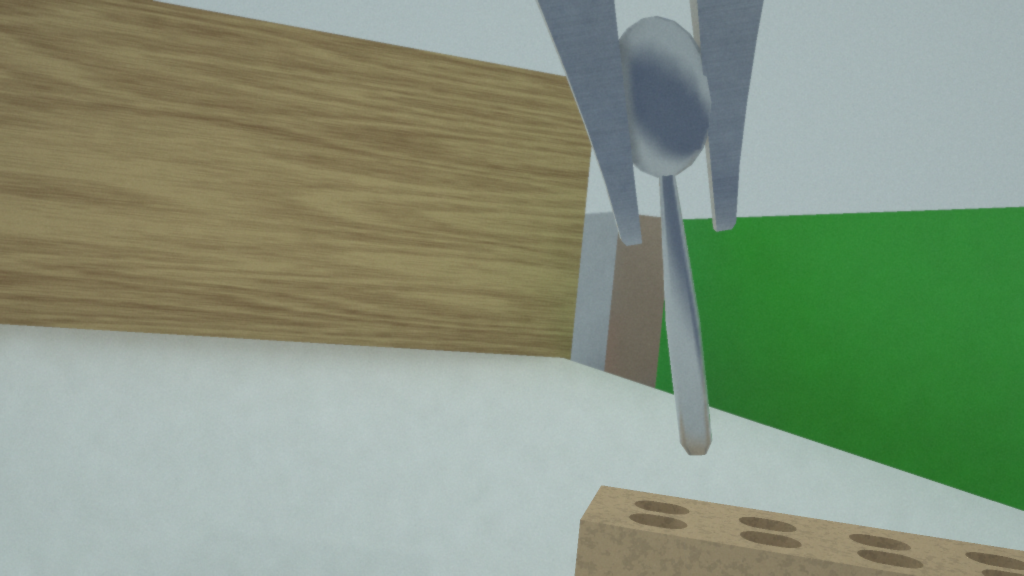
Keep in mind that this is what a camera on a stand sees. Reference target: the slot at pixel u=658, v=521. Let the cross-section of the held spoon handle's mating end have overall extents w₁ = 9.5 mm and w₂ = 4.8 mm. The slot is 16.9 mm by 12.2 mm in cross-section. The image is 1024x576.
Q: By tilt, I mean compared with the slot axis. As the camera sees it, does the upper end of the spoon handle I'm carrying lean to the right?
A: No

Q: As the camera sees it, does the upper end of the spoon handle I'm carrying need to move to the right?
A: Yes

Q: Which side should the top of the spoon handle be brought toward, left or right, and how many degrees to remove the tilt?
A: Right, 10.9°

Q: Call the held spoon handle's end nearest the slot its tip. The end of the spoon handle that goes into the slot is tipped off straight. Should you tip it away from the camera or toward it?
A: toward

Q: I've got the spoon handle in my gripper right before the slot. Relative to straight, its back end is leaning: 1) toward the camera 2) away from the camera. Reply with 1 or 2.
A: 1

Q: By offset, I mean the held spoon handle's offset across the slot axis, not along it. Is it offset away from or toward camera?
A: Away

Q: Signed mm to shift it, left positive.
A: 9 mm

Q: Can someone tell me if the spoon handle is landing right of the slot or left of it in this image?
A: It's landing right of it.

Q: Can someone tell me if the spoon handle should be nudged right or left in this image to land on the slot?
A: It should be nudged left.

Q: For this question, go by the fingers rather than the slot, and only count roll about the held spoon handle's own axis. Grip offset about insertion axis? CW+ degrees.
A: +13.0°

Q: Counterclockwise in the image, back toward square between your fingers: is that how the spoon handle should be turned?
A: Yes

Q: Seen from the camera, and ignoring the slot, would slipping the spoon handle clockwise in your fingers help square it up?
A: No
